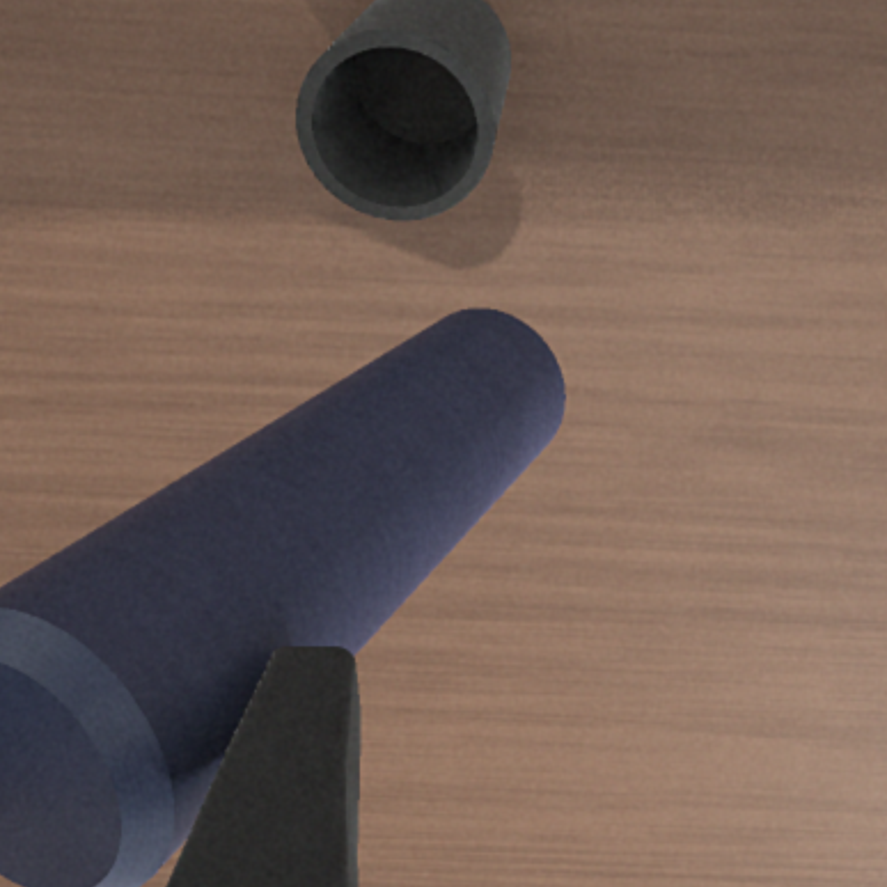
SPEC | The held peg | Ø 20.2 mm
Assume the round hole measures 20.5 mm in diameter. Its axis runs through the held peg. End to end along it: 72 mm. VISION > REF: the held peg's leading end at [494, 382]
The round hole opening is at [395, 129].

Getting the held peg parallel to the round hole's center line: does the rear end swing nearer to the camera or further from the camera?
Further

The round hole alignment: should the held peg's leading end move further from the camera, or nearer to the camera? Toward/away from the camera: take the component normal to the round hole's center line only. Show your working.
Tip at [494, 382], round hole at [395, 129]
Gap along the axis ≈ 12.9 mm
Pushed straight in, it lands at [501, 332]
Its miss has a component of 166.2 px further from the camera
Scale that way ≈ 7.08 px/mm
Offset = 166.2 / 7.08 = 23.5 mm
Answer: Nearer
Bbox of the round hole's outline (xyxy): [311, 47, 477, 206]
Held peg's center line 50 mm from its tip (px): [239, 591]
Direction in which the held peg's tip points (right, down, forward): [0.33, -0.24, 0.91]
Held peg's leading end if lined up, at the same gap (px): [376, 163]
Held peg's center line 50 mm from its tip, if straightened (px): [450, 708]
